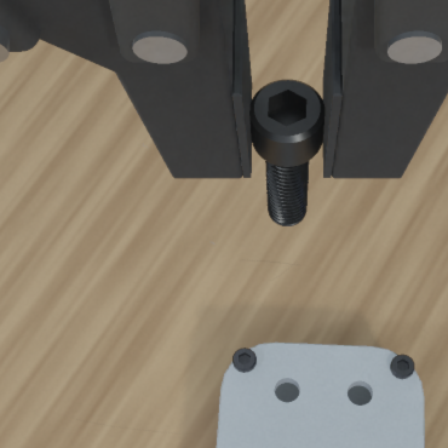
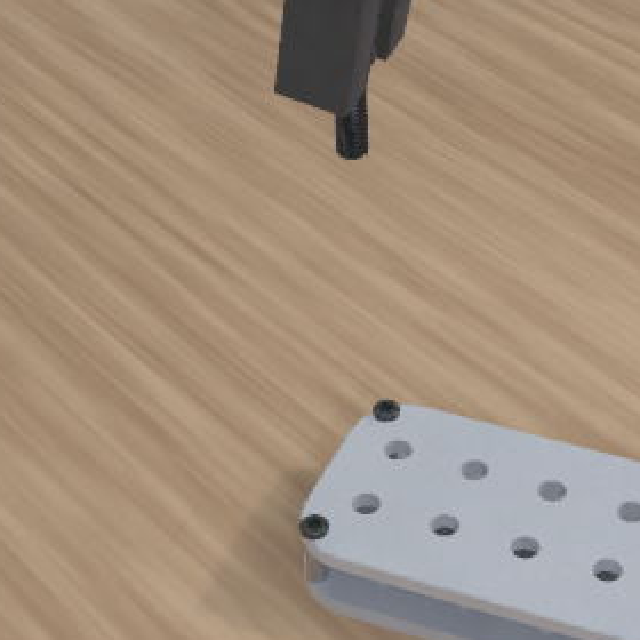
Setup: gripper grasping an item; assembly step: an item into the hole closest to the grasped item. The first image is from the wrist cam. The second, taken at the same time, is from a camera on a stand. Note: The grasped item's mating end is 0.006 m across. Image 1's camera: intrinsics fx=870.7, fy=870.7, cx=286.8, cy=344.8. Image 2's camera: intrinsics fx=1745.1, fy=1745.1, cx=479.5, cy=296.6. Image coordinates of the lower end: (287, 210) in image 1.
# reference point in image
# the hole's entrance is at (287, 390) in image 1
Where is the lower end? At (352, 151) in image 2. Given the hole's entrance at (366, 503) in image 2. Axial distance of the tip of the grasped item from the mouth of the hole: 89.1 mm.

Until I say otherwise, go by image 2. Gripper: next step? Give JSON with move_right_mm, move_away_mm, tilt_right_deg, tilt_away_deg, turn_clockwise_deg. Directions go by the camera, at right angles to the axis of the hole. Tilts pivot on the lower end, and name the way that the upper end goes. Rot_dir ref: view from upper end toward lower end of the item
{"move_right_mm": 0.1, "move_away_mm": -0.1, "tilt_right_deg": 0, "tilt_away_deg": 0, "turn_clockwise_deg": 0}
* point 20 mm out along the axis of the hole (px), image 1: (287, 363)
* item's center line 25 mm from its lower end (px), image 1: (287, 109)
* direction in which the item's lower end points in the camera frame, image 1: [0.00, 0.35, 0.94]
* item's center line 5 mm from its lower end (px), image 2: (351, 128)
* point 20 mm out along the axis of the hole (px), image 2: (363, 434)
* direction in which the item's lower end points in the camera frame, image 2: [-0.02, 0.79, 0.62]
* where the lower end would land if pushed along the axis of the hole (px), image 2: (365, 503)
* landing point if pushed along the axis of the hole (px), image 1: (287, 389)
